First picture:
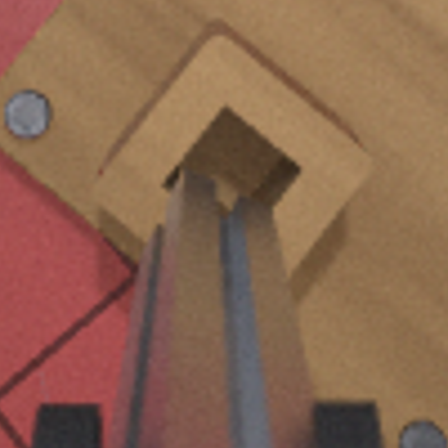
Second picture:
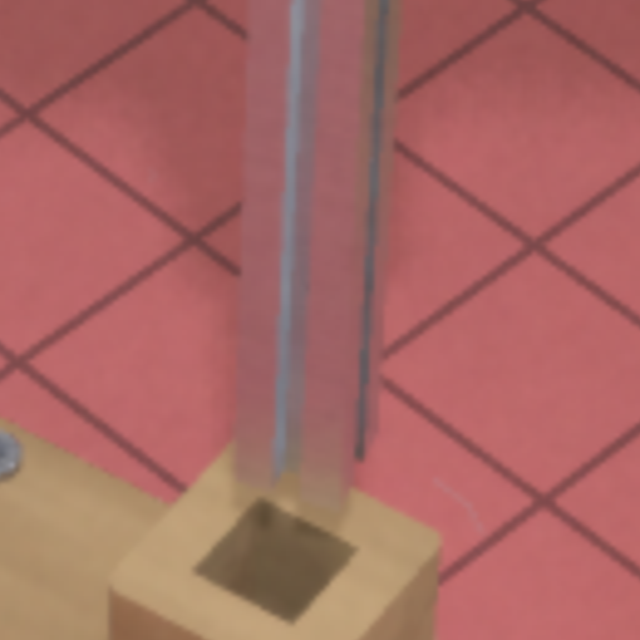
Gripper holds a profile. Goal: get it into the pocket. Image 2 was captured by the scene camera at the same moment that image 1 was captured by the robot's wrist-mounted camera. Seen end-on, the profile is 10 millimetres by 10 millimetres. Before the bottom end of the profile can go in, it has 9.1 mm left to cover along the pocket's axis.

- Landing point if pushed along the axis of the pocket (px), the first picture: (206, 216)
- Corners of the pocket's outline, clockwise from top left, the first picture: (225, 104), (303, 169), (240, 251), (161, 185)
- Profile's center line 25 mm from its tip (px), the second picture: (314, 263)
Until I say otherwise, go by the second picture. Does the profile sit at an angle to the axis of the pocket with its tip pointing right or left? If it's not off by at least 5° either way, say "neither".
neither
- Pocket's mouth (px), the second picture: (275, 560)
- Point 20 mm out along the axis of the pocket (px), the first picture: (236, 211)
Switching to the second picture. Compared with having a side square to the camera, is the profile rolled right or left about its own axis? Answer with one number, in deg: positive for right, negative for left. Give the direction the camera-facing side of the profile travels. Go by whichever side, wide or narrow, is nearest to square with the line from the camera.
-19
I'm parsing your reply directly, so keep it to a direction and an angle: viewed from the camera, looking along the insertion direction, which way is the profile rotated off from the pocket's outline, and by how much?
counterclockwise 13°
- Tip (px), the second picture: (305, 456)
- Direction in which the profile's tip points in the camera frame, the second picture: [-0.06, 0.70, 0.71]
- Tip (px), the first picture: (206, 233)
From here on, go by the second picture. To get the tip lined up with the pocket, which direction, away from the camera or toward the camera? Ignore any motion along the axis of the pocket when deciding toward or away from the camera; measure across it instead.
Toward
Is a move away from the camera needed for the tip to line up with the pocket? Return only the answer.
No
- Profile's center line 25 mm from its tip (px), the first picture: (207, 291)
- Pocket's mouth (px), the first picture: (232, 177)
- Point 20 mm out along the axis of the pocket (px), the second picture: (282, 409)
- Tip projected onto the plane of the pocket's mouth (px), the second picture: (302, 524)
